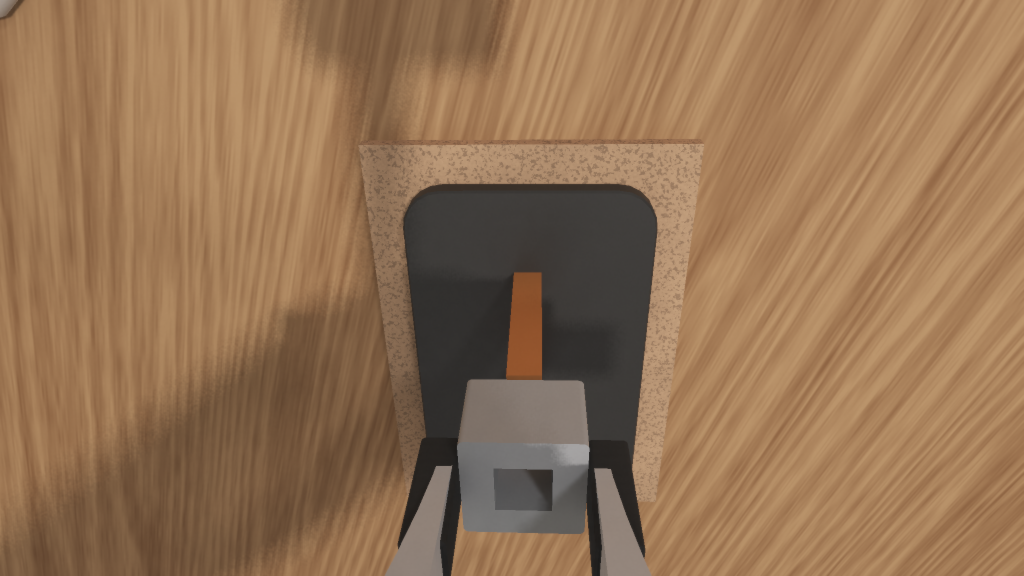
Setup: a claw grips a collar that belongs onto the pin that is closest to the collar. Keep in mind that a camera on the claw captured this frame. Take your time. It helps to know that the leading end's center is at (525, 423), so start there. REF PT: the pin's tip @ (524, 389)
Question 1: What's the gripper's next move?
It's lined up and straight, so push it straight on.
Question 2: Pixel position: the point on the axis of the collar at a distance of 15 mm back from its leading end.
(523, 474)
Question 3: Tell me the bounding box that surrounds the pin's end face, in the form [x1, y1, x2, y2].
[506, 375, 541, 403]
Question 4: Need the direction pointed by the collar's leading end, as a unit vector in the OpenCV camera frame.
[0.04, -0.50, 0.86]
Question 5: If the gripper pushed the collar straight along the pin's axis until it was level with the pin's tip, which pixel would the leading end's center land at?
(526, 389)
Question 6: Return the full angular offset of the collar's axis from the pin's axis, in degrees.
0 degrees
